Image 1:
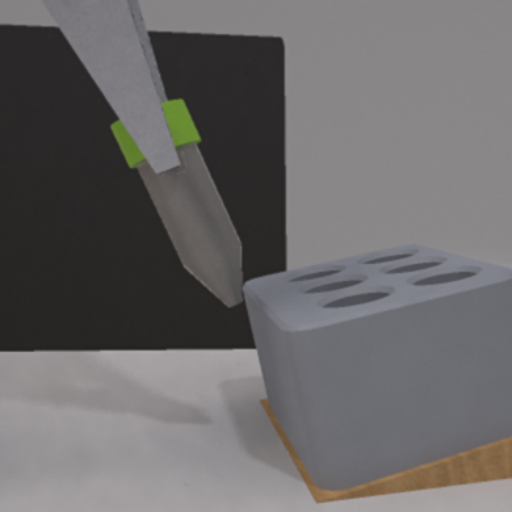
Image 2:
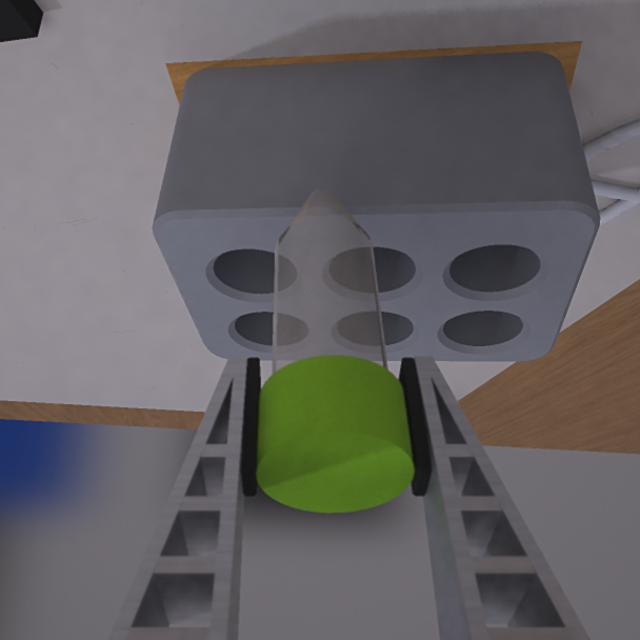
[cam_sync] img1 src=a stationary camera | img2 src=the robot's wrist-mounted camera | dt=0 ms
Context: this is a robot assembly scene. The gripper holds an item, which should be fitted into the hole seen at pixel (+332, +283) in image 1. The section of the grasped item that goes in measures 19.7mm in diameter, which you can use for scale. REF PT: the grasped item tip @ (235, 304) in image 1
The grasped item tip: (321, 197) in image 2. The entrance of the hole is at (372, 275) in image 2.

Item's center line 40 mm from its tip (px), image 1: (183, 191)
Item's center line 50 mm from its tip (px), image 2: (330, 386)
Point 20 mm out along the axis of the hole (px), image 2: (372, 345)
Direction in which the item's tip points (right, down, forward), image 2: [0.00, -0.67, 0.74]
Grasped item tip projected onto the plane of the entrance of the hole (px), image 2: (321, 188)
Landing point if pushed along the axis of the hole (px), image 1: (237, 311)
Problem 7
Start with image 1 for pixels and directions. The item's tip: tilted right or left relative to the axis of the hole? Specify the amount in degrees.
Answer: Right, 12°
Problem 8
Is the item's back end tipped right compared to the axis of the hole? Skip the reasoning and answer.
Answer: No
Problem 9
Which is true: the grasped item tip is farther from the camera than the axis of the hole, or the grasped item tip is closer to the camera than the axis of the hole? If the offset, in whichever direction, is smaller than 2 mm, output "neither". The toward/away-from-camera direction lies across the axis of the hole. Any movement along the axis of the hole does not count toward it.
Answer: Closer
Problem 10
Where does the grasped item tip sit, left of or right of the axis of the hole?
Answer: Left
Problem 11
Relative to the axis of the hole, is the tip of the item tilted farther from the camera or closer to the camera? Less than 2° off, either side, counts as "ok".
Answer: Closer
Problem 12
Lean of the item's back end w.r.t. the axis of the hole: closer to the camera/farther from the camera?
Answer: Farther
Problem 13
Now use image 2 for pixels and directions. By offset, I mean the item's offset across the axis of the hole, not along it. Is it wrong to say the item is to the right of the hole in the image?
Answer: Yes
